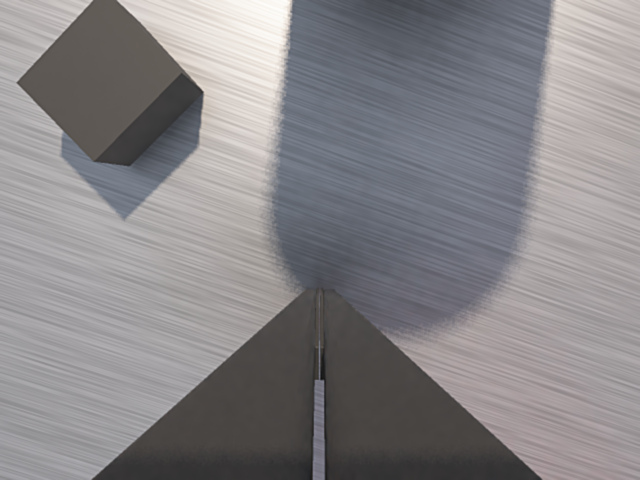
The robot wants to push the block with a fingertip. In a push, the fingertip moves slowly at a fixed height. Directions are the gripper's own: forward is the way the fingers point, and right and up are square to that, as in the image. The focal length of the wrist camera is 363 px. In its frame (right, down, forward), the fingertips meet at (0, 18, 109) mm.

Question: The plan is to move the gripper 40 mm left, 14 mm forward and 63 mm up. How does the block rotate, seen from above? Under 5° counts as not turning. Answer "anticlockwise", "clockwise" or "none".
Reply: anticlockwise

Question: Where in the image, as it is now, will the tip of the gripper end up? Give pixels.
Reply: (176, 73)

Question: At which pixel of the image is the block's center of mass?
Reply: (118, 87)

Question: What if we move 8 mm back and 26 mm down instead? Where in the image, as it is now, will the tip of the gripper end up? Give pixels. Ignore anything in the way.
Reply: (319, 388)

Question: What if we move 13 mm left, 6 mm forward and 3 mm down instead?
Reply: (279, 298)
